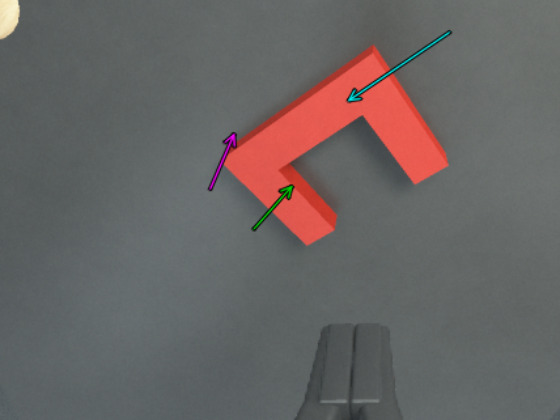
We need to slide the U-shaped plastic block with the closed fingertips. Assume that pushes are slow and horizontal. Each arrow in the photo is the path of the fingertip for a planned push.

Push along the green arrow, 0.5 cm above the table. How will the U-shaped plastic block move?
It slides along with almost no turn.
